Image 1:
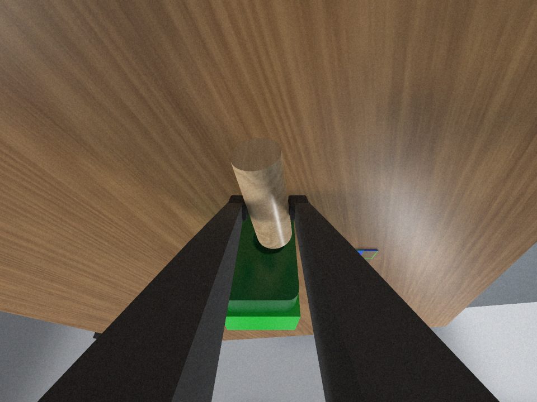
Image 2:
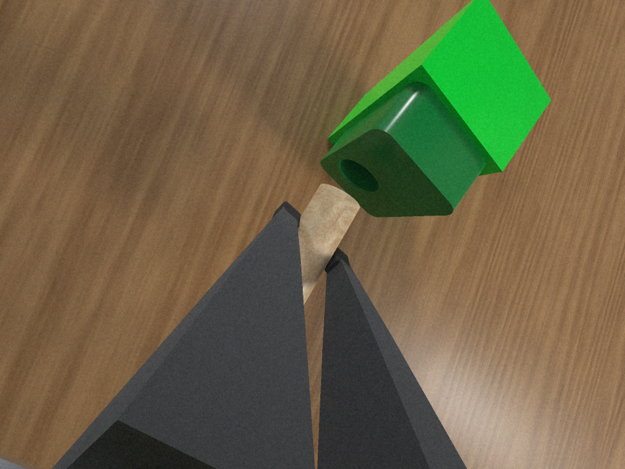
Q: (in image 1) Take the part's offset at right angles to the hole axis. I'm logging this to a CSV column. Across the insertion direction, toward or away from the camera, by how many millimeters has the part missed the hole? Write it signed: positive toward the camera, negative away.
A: 6

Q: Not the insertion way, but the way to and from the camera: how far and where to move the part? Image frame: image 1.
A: 6 mm farther from the camera

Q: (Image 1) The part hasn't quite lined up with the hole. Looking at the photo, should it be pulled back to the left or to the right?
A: It should be pulled back to the left.

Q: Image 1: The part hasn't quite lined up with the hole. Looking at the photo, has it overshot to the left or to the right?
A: It has overshot to the right.

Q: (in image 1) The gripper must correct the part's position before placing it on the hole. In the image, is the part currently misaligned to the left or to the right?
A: To the right

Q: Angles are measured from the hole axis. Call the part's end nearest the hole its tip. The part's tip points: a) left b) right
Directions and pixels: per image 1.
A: b
